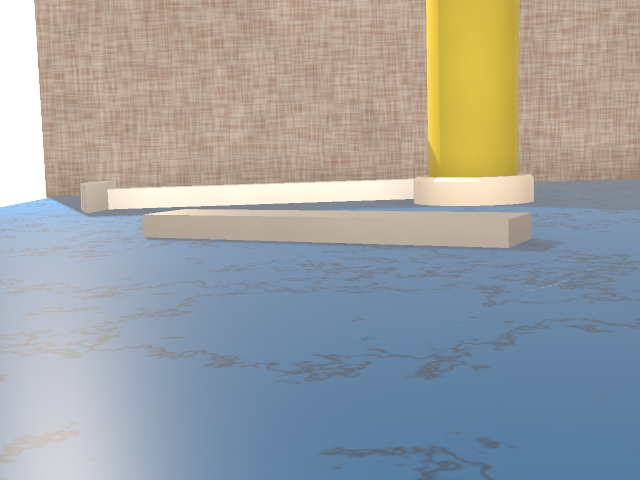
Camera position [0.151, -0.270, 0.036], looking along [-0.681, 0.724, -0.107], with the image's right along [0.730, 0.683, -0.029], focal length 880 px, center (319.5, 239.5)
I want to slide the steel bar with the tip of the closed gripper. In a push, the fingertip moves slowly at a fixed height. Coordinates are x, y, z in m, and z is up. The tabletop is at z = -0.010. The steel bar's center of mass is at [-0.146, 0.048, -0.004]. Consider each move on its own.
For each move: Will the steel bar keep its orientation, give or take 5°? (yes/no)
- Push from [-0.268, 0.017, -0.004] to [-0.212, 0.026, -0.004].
yes
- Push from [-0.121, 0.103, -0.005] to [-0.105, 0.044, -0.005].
no
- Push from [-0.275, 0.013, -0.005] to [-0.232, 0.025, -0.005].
yes
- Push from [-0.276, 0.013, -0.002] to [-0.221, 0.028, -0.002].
yes
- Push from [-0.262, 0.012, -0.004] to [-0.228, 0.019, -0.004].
yes
